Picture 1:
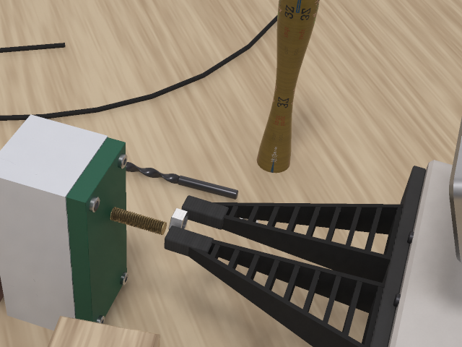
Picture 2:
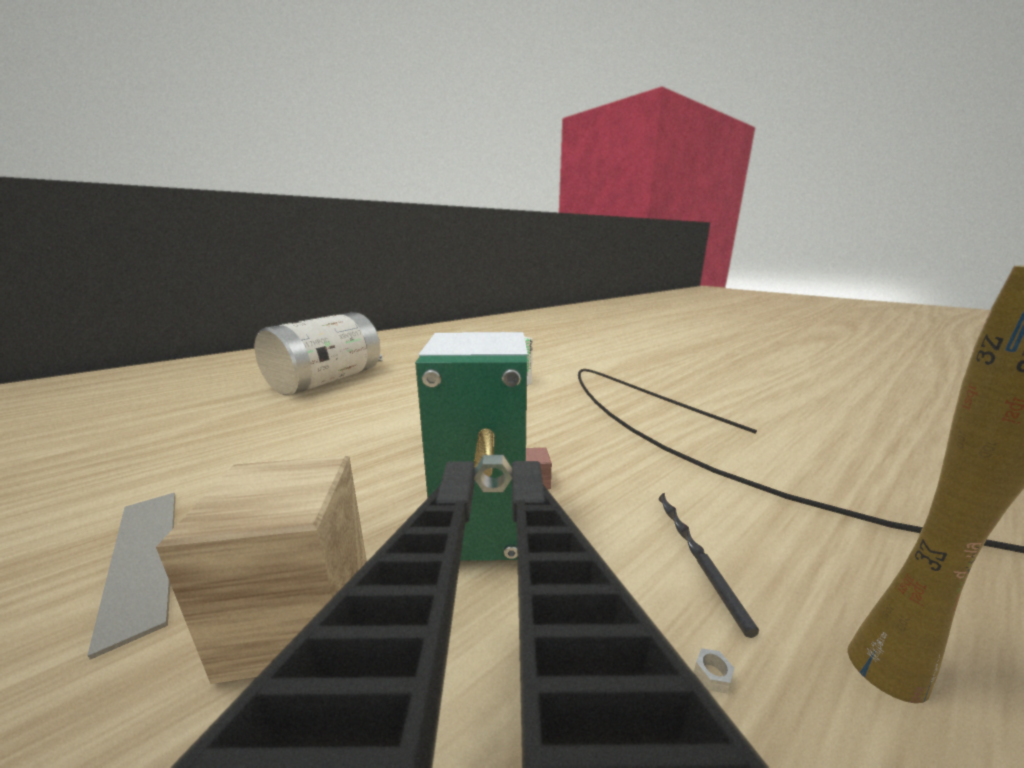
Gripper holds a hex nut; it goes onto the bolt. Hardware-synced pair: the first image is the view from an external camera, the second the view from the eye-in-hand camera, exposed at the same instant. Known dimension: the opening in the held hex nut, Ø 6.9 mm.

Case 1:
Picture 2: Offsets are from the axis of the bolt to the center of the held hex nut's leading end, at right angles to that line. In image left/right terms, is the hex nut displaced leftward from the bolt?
No

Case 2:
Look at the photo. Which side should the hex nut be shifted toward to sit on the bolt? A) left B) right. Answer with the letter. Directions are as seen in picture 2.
A

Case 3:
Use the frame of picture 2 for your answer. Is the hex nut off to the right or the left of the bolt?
It's off to the right.

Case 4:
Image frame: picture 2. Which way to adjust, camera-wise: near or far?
Far.

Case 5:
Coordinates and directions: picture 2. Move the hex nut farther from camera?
Yes

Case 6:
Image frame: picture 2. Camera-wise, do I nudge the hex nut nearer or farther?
farther
